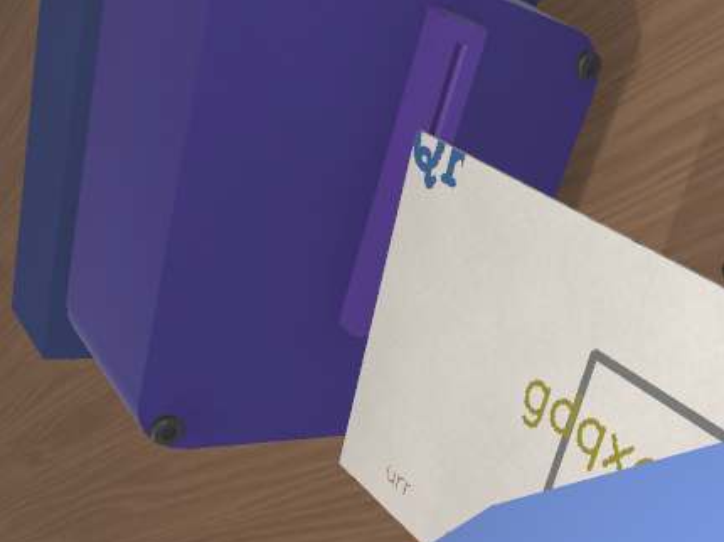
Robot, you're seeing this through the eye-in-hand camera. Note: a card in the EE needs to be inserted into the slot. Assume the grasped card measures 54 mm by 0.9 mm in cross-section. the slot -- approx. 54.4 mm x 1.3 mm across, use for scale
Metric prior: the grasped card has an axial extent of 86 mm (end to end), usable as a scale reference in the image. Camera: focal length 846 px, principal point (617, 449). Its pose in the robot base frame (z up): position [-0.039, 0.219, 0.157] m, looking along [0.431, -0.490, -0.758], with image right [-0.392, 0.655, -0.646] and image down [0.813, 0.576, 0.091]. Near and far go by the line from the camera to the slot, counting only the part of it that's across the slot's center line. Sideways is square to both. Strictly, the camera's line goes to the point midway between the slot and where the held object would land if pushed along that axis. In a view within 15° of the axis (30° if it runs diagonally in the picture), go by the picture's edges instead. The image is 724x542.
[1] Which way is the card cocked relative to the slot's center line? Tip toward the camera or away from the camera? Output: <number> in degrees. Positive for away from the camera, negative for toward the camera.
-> 3

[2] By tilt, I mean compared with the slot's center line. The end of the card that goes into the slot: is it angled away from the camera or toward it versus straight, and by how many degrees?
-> Away from the camera, 3°

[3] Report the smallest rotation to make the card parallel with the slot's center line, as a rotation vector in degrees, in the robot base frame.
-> [0, 0, -6]

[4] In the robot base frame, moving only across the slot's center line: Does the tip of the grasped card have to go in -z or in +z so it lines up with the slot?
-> -z

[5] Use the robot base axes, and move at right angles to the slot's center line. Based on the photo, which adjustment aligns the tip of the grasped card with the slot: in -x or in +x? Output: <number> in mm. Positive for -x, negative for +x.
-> 7.9

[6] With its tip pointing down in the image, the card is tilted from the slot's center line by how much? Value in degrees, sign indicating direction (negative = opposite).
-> 5

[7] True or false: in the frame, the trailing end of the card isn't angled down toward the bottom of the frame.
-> True

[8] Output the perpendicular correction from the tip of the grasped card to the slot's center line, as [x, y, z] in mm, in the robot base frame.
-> [-7.9, 0.0, -25.2]

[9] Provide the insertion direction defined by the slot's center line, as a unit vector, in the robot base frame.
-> [0.00, -1.00, 0.00]

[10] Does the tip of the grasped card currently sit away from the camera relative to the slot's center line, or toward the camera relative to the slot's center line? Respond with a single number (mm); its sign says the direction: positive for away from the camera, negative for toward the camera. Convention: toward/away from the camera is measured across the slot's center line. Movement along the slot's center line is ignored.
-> -18.3

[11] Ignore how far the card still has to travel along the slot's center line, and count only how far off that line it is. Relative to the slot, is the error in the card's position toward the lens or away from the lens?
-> Toward the lens

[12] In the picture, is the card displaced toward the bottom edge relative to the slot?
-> Yes

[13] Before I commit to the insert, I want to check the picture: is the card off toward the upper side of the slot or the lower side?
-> It's off toward the lower side in the picture.

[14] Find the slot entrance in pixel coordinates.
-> (415, 192)

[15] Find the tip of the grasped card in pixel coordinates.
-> (376, 309)

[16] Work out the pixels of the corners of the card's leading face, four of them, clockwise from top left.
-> (413, 138), (419, 140), (345, 454), (340, 455)

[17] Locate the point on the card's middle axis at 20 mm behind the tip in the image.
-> (453, 367)

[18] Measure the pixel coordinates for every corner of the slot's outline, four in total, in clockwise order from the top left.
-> (456, 51), (462, 53), (381, 315), (375, 315)

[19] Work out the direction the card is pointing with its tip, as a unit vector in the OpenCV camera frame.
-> [-0.69, -0.49, 0.53]

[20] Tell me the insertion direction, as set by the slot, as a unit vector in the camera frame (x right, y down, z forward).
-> [-0.65, -0.58, 0.49]

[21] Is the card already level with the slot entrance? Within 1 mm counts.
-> no

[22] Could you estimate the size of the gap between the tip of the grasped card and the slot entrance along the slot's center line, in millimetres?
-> 32.0 mm

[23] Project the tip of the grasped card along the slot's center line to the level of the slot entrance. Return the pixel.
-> (279, 216)

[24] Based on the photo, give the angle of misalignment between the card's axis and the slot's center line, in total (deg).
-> 6 degrees

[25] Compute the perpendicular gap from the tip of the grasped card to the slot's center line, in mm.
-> 26.4 mm
